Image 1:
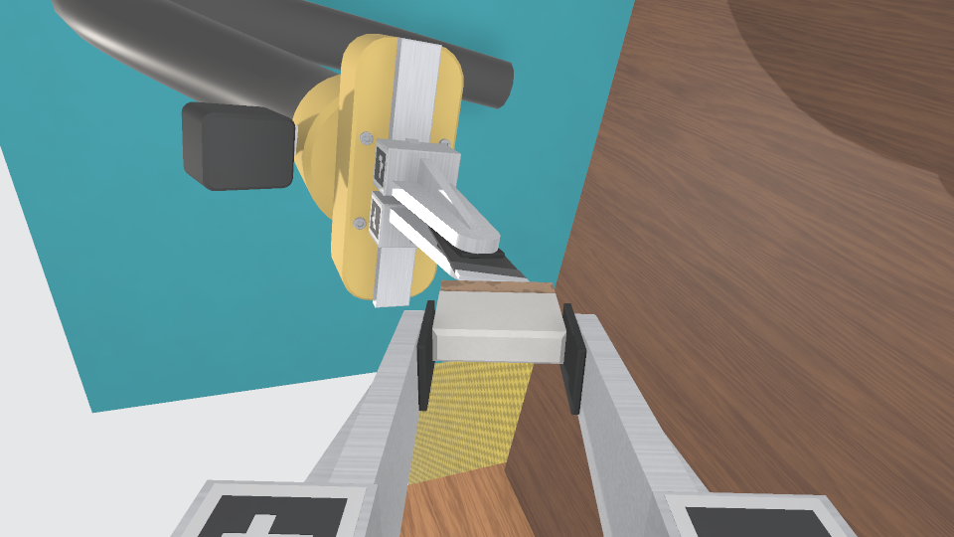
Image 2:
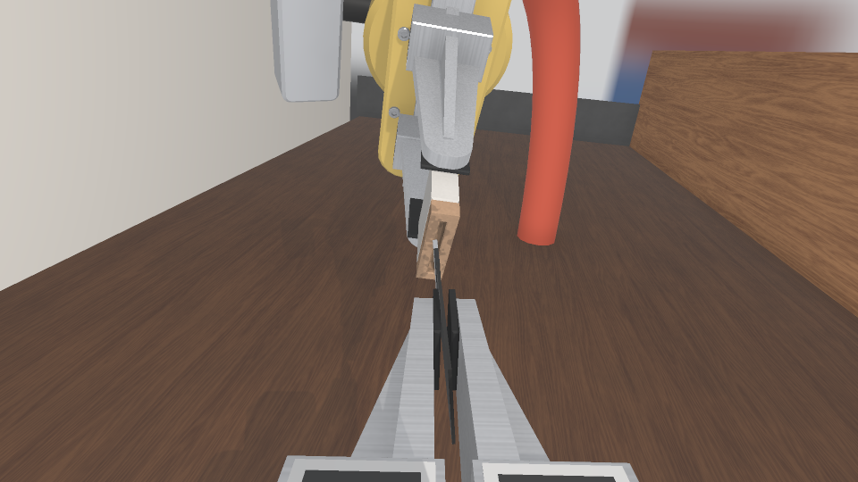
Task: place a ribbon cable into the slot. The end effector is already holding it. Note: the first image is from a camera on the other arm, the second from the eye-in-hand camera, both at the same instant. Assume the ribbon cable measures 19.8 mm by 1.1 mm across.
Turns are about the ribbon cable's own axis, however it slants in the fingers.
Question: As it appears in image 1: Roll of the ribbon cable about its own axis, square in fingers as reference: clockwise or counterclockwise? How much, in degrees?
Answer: clockwise, 5°
